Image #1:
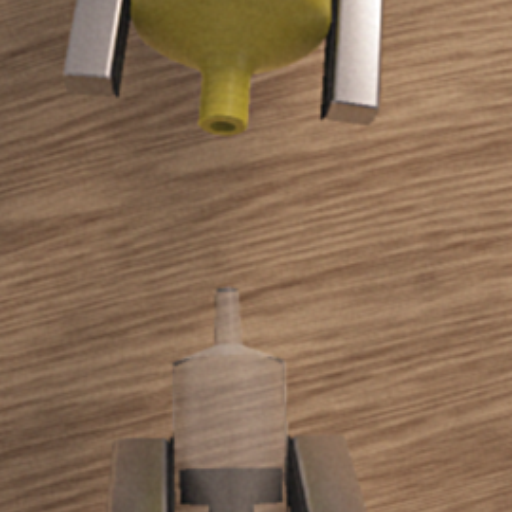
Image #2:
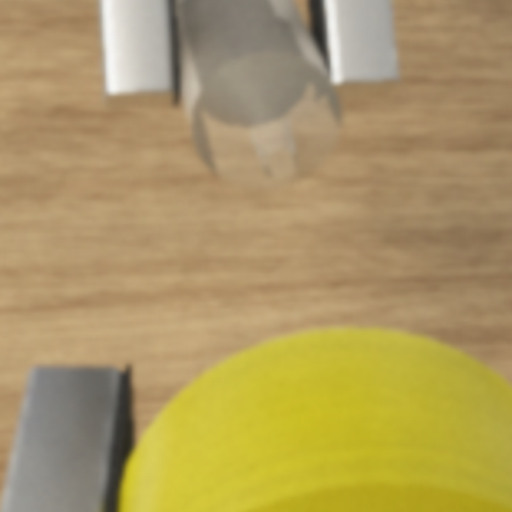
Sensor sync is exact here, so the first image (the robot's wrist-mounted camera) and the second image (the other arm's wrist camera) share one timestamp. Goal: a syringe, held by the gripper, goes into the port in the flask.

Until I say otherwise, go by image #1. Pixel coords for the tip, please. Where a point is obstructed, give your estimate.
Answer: [226, 290]
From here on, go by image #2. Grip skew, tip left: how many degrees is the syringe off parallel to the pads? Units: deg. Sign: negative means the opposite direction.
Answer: 0
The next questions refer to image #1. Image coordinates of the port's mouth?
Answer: [222, 126]
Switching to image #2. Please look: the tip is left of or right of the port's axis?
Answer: left
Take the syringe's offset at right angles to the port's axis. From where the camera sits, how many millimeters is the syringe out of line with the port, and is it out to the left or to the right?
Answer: 1.5 mm, to the left
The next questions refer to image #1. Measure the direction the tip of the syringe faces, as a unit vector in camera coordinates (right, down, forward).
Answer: [-0.02, -1.00, 0.10]
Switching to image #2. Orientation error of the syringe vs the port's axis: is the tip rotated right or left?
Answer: right
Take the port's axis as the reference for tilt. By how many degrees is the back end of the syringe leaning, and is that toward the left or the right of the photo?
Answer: 5°, toward the left.
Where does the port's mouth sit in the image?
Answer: [322, 374]
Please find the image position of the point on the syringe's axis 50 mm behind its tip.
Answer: [233, 24]
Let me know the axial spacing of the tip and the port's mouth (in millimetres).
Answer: 34.4 mm
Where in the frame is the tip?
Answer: [281, 164]
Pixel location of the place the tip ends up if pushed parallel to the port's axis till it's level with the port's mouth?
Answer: [299, 309]
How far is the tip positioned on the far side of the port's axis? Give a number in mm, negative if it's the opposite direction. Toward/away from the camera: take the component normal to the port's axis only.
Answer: -8.2
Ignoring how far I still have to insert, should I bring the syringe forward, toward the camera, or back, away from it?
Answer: I should bring it back.
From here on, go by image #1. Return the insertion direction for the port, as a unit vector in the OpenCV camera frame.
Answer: [0.07, -0.99, 0.10]
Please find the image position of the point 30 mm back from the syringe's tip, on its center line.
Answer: [230, 461]
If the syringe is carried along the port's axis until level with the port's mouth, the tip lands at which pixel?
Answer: [238, 111]
